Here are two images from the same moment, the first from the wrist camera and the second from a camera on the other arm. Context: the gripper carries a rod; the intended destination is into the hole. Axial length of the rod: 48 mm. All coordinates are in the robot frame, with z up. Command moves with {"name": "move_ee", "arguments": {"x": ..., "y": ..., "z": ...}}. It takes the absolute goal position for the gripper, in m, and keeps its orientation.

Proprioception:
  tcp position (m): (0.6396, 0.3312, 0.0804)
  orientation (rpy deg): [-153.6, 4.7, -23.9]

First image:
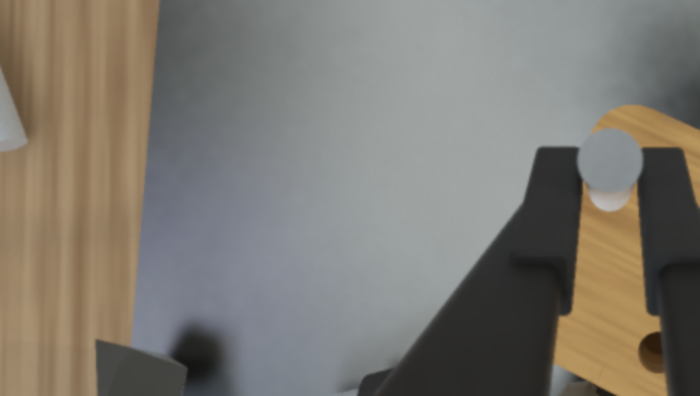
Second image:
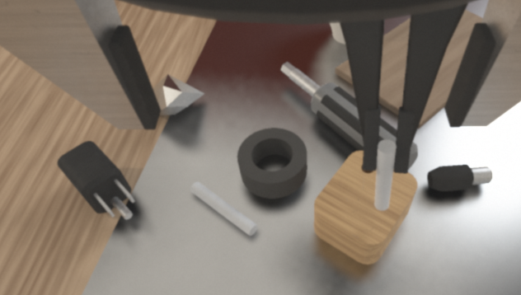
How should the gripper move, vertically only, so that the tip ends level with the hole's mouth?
{"name": "move_ee", "arguments": {"x": 0.6396, "y": 0.3312, "z": 0.0689}}

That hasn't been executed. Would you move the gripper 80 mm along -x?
{"name": "move_ee", "arguments": {"x": 0.5596, "y": 0.3312, "z": 0.0804}}

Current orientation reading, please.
[-153.6, 4.7, -23.9]
